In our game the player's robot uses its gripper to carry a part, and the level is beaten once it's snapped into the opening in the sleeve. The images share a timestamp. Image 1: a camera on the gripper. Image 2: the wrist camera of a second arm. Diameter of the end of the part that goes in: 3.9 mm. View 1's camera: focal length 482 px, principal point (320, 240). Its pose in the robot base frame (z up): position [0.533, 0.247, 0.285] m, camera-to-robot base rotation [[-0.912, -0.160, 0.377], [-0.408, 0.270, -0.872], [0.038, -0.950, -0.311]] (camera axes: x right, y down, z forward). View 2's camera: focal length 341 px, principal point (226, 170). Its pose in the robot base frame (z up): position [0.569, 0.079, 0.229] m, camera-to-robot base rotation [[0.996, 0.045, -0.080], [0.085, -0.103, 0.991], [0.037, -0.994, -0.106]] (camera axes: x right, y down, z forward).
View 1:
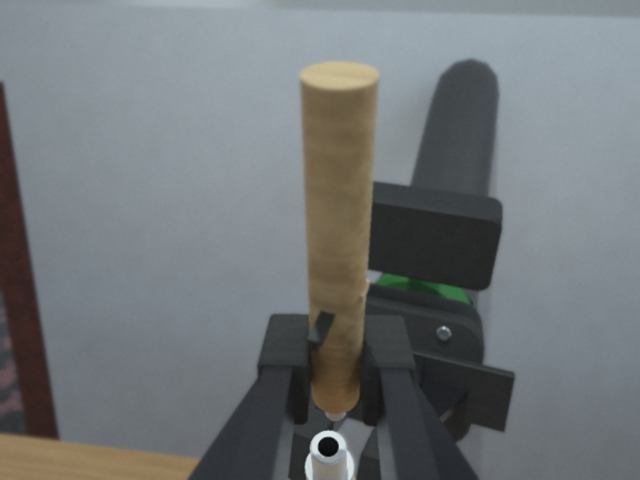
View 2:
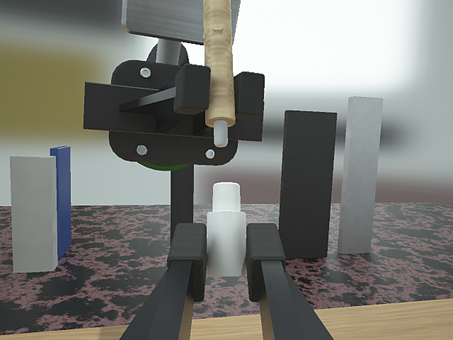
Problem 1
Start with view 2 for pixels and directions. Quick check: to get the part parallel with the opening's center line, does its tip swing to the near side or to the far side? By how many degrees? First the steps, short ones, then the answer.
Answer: Tip at (221, 145)
30 mm back along its center line: (218, 50)
If it were straight, that would be at (221, 51)
The difference has a component of 0.5 px to the near side
At about 1.92 px/mm, that's 0.5 / 1.92 = 0.3 mm
Its back end leans asin(0.3 / 30) = 1° that way, so its tip points to the far side
Final answer: 1° to the near side

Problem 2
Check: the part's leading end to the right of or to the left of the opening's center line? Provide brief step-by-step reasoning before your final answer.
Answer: Tip at (221, 145), opening at (226, 184)
Gap along the axis ≈ 11.0 mm
Pushed straight in, it lands at (220, 184)
Its miss has a component of 5.6 px left
Scale that way ≈ 3.63 px/mm
Offset = 5.6 / 3.63 = 1.5 mm
Final answer: Left

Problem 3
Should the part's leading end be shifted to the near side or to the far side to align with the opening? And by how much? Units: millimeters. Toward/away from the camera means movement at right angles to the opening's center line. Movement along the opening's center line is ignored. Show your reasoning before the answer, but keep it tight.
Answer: View 2: tip at (221, 145), opening at (226, 184)
View 1: tip at (335, 414), opening at (328, 446)
Let g be the gap along the axis, d the offset away from view 2's camera, and s the offset to the right in view 2
s ≈ -1.5 mm
In view 2 it looks 11.0 mm out along the axis: 0.98 g - 0.2 d = 11.0
In view 1 it looks 5.6 mm out along the axis: 0.48 g - 0.81 d + 0.33 s = 5.6
Solving: g = 11.0 mm, d = -1.0 mm
Final answer: 1.0 mm to the far side

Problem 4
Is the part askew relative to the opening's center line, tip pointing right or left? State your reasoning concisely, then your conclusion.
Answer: Tip at (221, 145)
30 mm back along its center line: (218, 50)
If it were straight, that would be at (221, 51)
The difference has a component of 3.1 px left
At about 3.3 px/mm, that's 3.1 / 3.3 = 0.9 mm
Its back end leans asin(0.9 / 30) = 2° that way, so its tip points right
Final answer: Right

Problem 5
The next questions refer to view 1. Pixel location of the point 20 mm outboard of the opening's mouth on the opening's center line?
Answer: (324, 387)

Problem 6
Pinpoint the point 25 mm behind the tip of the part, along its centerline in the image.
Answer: (336, 325)

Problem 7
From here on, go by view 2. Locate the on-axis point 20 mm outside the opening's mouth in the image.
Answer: (226, 117)

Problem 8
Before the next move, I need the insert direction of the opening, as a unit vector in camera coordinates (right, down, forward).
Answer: [0.00, 0.97, -0.24]

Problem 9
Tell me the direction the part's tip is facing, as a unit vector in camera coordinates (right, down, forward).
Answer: [0.03, 0.97, -0.23]

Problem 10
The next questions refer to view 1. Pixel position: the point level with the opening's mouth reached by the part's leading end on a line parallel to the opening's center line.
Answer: (336, 444)

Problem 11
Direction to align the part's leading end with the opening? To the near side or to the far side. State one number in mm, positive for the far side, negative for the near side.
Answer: -0.3

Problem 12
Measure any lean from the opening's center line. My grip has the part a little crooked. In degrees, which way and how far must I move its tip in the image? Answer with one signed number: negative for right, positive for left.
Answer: -2°

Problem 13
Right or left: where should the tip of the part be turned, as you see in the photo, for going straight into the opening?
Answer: right

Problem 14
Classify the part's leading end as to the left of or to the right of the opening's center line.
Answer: Right
